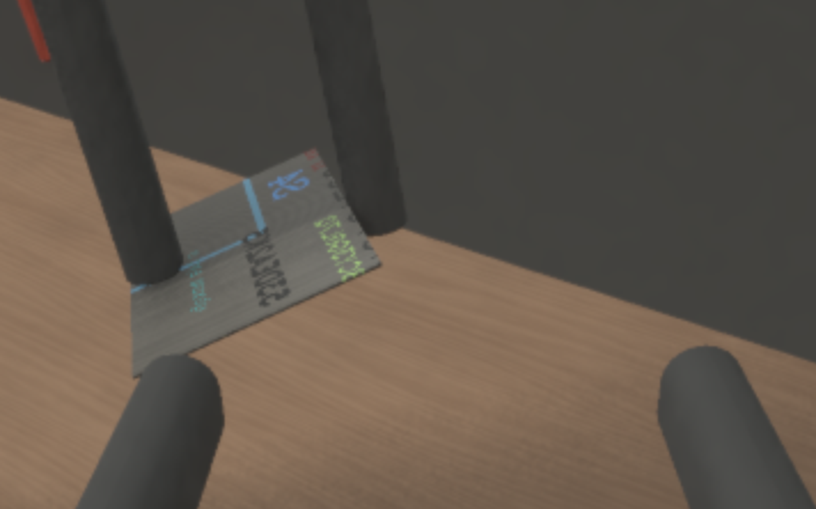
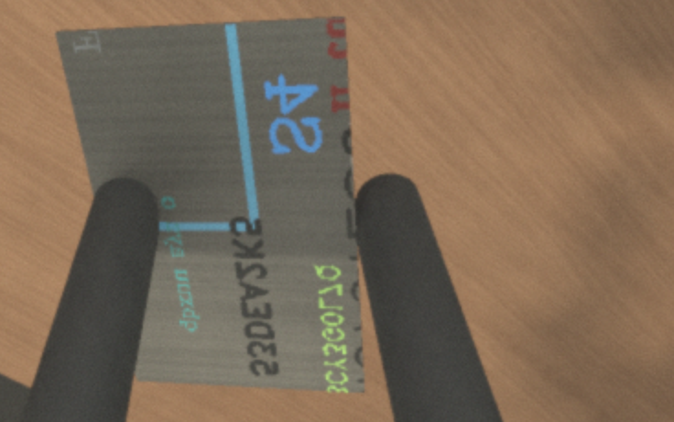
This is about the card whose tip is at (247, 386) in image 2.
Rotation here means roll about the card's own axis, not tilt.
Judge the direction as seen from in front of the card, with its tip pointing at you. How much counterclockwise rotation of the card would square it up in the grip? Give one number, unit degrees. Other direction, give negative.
-11

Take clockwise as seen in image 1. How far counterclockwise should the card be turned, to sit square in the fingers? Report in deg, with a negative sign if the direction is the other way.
-11

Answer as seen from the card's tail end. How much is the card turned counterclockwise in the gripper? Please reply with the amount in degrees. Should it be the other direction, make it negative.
-11

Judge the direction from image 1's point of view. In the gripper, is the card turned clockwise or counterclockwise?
counterclockwise
